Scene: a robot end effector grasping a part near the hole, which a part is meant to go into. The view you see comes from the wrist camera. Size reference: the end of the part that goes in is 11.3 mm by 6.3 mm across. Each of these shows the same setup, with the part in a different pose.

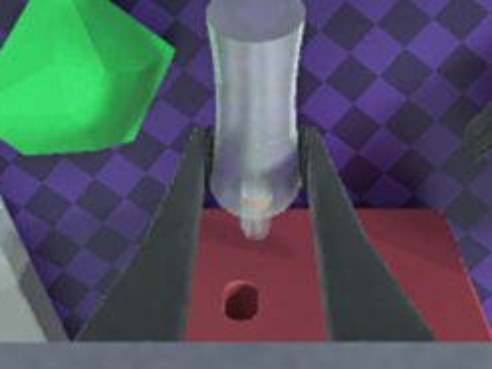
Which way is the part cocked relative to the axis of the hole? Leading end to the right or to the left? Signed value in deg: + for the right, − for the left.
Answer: 0
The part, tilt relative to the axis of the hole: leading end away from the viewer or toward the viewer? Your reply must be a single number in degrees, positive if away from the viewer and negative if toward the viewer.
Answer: 2
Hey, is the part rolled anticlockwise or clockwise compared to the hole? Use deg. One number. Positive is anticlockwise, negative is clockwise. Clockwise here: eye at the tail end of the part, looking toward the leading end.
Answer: -1
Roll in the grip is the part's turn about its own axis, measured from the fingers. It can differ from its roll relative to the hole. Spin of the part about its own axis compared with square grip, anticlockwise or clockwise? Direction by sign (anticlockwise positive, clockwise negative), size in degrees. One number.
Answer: -1
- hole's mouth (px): (241, 300)
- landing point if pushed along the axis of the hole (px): (255, 299)

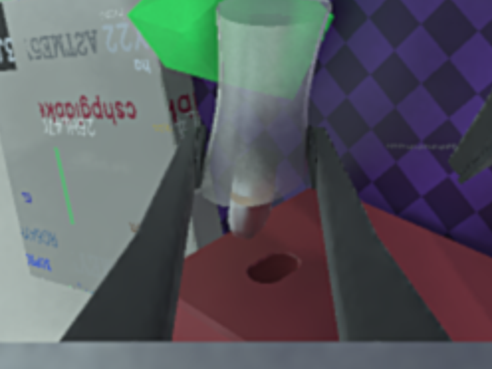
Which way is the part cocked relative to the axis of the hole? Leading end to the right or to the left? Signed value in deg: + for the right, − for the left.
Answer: -5
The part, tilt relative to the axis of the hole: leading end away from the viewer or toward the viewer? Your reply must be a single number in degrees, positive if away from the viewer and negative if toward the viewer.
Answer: 0
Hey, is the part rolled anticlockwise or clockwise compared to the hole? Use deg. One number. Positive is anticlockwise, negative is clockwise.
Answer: 13
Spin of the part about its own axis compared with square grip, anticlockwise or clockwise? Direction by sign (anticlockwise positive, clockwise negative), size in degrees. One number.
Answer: -29
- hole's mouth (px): (273, 266)
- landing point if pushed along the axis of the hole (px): (247, 260)

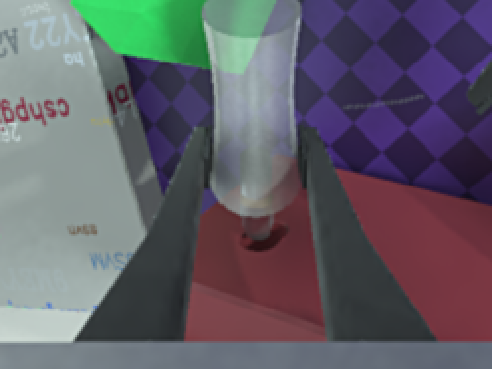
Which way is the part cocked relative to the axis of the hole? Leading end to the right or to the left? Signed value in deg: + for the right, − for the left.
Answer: 2
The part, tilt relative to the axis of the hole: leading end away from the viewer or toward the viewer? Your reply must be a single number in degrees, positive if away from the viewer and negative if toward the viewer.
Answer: 3
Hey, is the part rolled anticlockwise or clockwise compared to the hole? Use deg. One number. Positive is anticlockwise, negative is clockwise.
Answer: 29
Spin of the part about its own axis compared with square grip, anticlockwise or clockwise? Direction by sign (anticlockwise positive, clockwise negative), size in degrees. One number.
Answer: 0
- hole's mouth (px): (264, 235)
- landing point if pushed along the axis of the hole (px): (257, 232)
